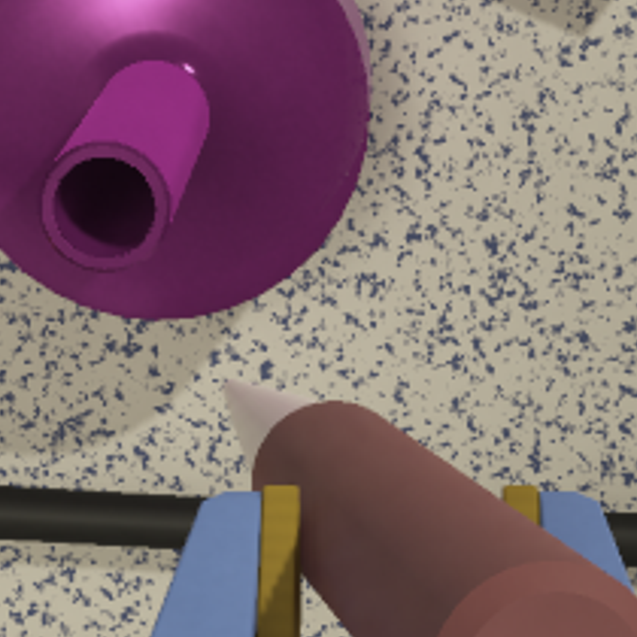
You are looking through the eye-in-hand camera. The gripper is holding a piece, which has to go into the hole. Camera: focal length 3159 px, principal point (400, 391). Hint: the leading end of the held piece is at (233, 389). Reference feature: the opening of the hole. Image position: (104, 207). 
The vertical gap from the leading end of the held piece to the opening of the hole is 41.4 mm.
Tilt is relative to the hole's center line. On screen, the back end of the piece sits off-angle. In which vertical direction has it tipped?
Up

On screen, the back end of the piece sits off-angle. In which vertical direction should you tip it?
Down

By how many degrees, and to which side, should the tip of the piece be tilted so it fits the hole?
9° to the right

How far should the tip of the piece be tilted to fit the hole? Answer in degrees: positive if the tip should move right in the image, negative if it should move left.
+9°

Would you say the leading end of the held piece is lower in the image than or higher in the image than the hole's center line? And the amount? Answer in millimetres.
Lower, 6.5 mm

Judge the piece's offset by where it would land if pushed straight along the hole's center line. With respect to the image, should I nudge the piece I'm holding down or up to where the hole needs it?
up

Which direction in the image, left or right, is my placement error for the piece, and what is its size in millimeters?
Right, 13.2 mm

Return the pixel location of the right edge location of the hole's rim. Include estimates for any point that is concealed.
(155, 207)

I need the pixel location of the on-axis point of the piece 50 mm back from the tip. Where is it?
(319, 469)

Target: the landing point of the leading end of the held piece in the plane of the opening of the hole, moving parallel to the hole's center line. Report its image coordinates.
(258, 281)

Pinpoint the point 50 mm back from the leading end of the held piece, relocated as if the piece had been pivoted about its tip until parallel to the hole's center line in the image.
(189, 583)
